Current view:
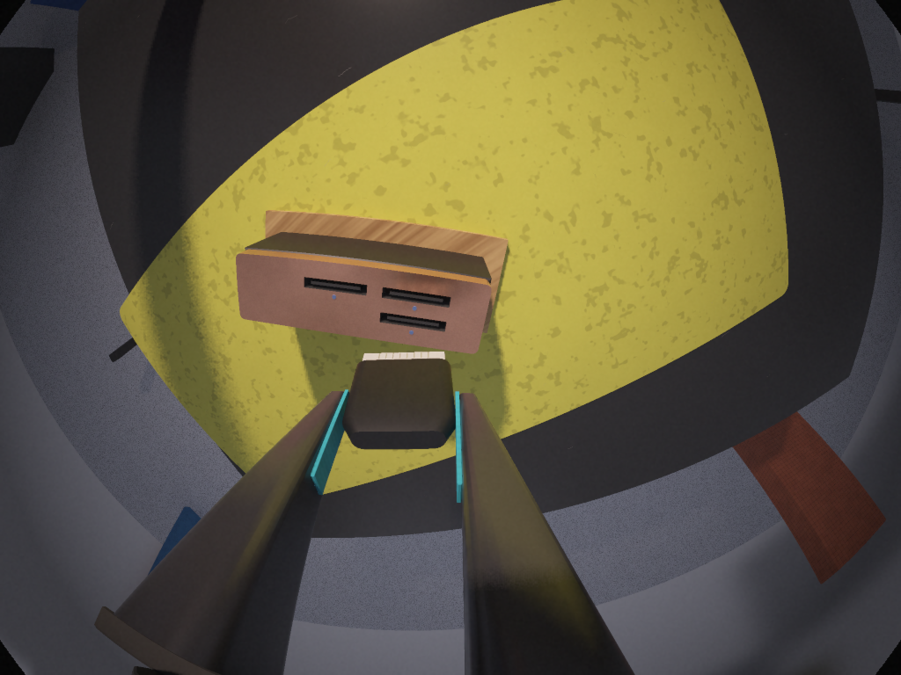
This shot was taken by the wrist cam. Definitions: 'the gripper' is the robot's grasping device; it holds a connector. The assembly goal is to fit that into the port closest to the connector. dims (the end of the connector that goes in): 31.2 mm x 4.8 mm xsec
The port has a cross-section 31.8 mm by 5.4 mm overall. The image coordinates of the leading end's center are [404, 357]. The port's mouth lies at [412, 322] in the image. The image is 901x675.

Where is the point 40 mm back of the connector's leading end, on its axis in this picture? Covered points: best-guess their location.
[397, 435]

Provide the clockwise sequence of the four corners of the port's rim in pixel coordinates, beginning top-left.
[380, 312], [446, 321], [444, 331], [379, 322]

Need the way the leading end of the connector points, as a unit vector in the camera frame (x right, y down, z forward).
[-0.06, -0.53, 0.84]

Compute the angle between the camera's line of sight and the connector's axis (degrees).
36°

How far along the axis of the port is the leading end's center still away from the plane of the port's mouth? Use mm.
32.8 mm

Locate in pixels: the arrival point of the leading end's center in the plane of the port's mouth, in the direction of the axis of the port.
[412, 322]

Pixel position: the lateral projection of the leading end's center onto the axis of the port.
[404, 356]

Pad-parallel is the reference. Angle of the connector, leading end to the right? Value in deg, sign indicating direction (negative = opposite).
-3

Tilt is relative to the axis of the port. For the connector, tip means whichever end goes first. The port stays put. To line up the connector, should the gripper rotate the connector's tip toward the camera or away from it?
Rotate the tip 4° away from the camera.

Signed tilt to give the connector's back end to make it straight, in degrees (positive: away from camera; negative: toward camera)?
-4°

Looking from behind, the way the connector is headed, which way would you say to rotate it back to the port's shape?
Clockwise.

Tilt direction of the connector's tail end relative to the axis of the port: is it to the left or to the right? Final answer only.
right

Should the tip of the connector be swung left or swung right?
It should be swung right.
